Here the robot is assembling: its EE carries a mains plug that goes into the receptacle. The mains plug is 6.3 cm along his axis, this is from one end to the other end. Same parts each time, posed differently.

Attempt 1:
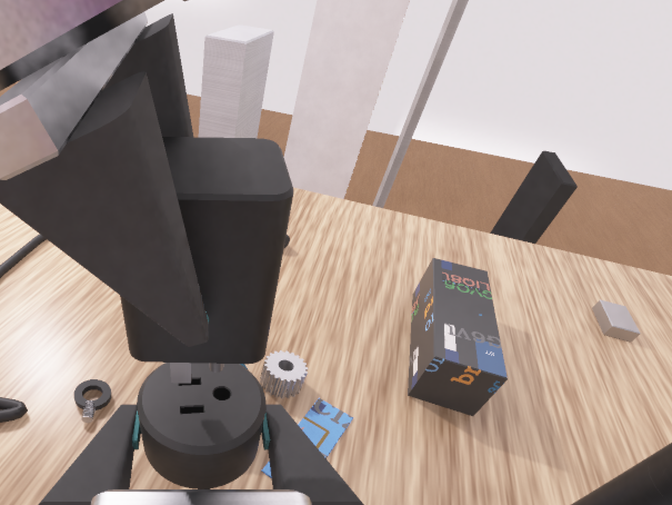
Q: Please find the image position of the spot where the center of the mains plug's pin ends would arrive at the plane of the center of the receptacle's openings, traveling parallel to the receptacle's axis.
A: (197, 394)

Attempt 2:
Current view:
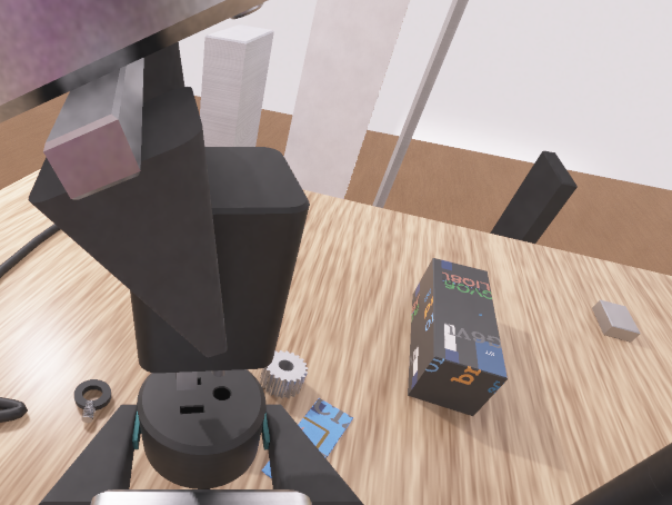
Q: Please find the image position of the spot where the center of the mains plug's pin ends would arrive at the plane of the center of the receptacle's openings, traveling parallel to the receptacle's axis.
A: (200, 396)
